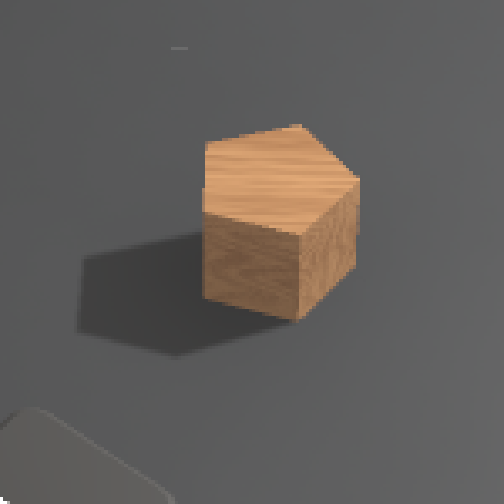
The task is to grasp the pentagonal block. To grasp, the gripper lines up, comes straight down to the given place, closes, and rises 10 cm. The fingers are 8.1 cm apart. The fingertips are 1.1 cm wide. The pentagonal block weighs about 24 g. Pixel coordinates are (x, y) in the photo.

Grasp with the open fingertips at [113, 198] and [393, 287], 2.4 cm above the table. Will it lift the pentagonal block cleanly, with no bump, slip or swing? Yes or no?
Yes
